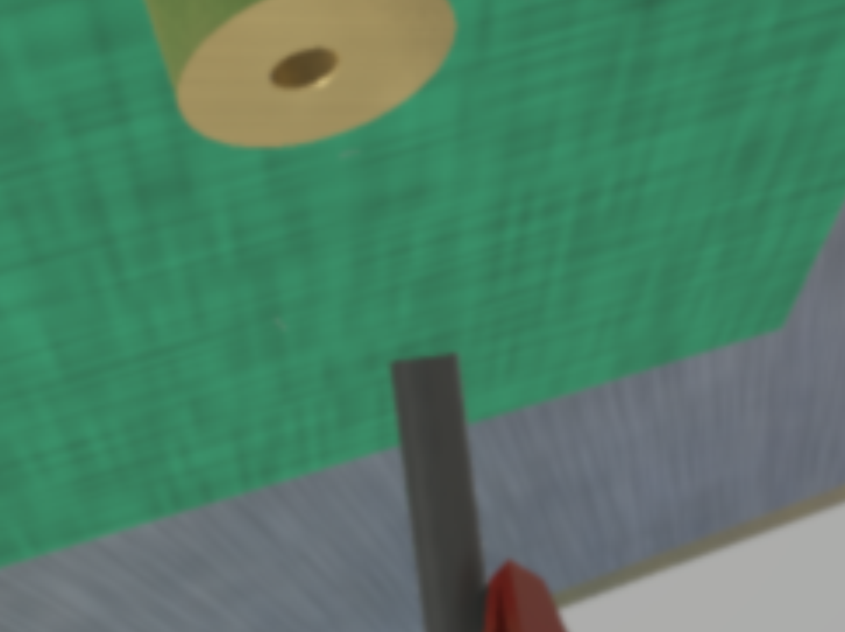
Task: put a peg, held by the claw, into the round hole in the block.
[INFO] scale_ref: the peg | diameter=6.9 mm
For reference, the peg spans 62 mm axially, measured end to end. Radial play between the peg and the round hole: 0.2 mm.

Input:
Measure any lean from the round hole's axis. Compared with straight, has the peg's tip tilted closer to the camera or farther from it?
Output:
Closer to the camera.
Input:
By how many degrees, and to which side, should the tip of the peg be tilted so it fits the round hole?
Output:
12° to the left
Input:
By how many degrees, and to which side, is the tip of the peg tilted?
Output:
12° to the right
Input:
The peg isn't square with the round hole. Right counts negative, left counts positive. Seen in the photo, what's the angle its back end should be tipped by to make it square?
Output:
-12°
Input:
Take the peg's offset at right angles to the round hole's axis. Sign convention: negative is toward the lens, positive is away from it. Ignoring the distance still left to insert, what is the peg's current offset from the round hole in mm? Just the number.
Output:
2.2
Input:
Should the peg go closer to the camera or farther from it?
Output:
Closer
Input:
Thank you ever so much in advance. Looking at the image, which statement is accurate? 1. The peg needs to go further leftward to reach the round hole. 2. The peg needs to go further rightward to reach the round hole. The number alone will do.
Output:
1
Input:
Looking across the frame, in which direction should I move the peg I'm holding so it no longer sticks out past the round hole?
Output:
To the left.
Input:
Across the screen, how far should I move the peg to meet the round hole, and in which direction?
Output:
1.4 mm to the left
